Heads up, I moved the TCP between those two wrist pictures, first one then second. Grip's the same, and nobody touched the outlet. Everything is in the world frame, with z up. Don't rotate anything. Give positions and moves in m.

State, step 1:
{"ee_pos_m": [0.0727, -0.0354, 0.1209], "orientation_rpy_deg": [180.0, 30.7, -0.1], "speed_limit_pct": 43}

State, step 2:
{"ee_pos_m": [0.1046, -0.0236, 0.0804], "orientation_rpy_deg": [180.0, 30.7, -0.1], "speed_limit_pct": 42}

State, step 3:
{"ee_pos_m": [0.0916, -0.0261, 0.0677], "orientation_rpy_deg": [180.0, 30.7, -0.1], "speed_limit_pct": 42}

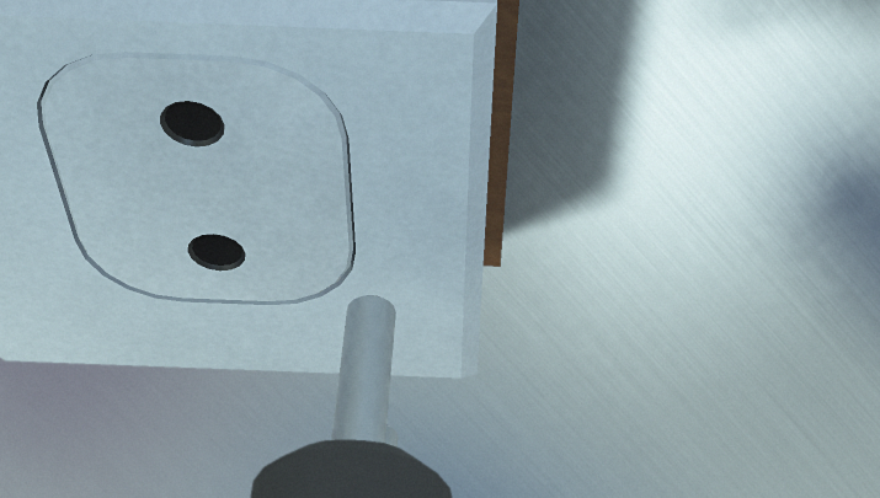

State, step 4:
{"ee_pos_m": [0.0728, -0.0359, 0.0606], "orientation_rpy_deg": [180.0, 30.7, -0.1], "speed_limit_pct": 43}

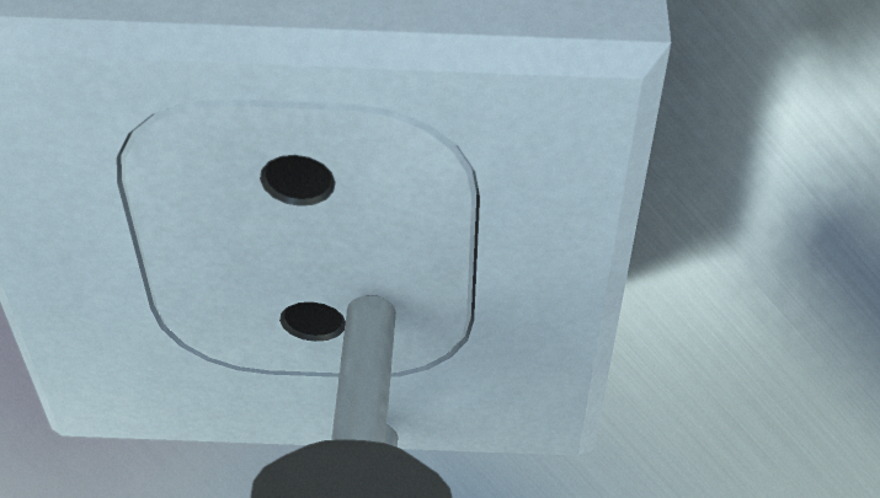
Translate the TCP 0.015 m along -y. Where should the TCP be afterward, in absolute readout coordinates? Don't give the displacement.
[0.0728, -0.0509, 0.0606]
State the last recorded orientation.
[180.0, 30.7, -0.1]
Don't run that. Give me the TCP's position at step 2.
[0.1046, -0.0236, 0.0804]
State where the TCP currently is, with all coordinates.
[0.0728, -0.0359, 0.0606]
